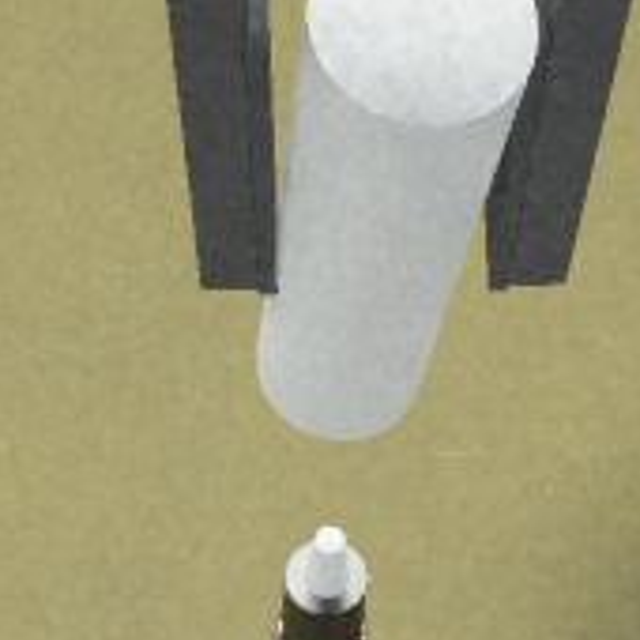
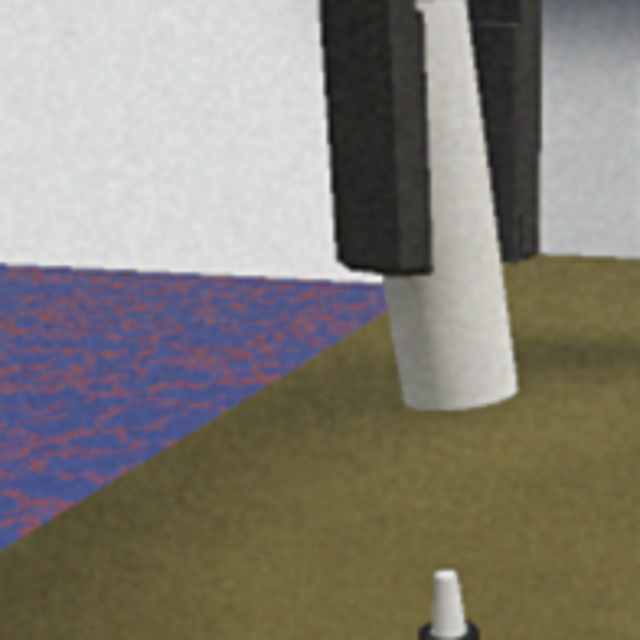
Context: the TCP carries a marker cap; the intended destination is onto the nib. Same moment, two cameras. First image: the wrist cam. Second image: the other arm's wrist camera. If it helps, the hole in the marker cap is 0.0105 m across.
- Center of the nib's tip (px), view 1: (329, 539)
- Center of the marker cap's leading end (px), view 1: (338, 365)
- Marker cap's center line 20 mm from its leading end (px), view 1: (370, 237)
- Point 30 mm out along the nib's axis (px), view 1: (345, 375)
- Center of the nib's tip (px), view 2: (445, 574)
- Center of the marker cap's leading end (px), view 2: (461, 396)
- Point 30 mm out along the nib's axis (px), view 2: (433, 355)
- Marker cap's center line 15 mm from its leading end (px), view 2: (442, 274)
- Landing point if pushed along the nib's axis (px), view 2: (469, 579)
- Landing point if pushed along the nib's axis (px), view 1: (326, 505)
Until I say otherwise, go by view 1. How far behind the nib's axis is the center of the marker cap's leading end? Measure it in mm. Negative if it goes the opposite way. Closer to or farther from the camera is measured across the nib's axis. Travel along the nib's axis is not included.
3.9
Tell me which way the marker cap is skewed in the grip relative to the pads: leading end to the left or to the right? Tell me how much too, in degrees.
Left, 6.3 deg
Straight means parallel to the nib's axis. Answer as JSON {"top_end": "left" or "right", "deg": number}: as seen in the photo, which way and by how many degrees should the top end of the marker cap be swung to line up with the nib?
{"top_end": "left", "deg": 4.5}
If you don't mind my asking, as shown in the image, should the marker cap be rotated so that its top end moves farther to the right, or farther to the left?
Its top end should move 4.5° farther to the left.
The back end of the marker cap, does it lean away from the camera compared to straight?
No
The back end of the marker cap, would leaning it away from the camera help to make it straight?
Yes
